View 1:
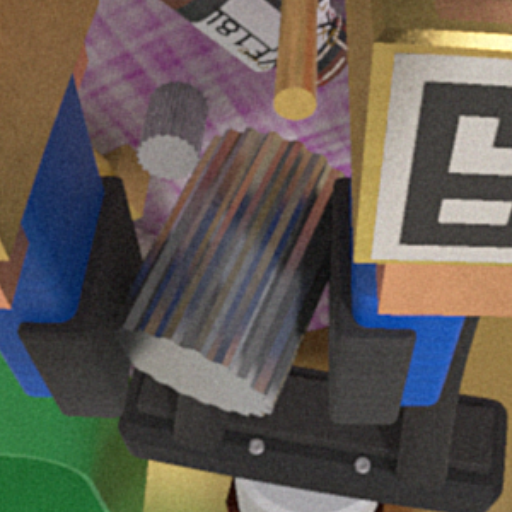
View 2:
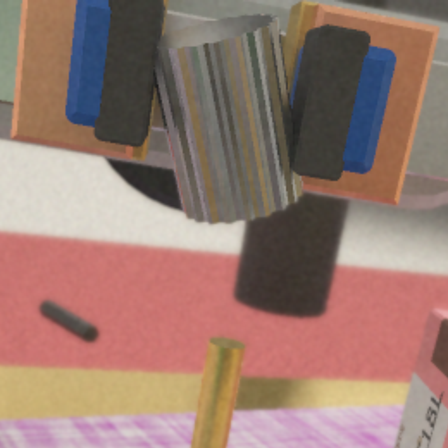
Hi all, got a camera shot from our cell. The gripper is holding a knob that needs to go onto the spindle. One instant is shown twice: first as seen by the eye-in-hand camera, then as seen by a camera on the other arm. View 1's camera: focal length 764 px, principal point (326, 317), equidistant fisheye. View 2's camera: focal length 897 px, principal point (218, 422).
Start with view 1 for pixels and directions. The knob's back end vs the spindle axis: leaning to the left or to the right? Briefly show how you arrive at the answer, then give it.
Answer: Leading end at (281, 182)
20 mm back along its center line: (203, 341)
If it were straight, that would be at (273, 337)
The difference has a component of 72.8 px to the left
At about 10.42 px/mm, that's 72.8 / 10.42 = 7.0 mm
Its back end leans asin(7.0 / 20) = 20° that way, so its leading end points to the right
Final answer: Left

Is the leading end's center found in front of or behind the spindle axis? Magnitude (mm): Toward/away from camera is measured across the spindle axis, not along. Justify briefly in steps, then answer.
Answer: View 1: leading end at (281, 182), spindle at (294, 104)
View 2: leading end at (243, 200), spindle at (227, 342)
Let g be the gap along the axis, d the offset away from view 1's camera, and s the offset to the right in view 1
s ≈ -1.1 mm
In view 1 it looks 8.5 mm out along the axis: 0.64 g + 0.76 d + 0.01 s = 8.5
In view 2 it looks 21.0 mm out along the axis: 0.96 g - 0.27 d + 0.01 s = 21.0
Solving: g = 20.2 mm, d = -5.8 mm
Final answer: 5.8 mm in front

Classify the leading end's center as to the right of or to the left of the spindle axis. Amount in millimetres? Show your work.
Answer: Leading end at (281, 182), spindle at (294, 104)
Gap along the axis ≈ 20.2 mm
Pushed straight on, it lands at (287, 69)
Its miss has a component of 8.8 px to the left
Scale that way ≈ 7.73 px/mm
Offset = 8.8 / 7.73 = 1.1 mm
Final answer: 1.1 mm left

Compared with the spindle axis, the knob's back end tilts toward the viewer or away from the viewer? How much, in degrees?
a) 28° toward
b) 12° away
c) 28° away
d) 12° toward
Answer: b
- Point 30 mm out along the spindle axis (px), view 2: (264, 135)
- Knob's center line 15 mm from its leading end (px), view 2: (223, 97)
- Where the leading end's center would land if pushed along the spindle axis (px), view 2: (220, 331)
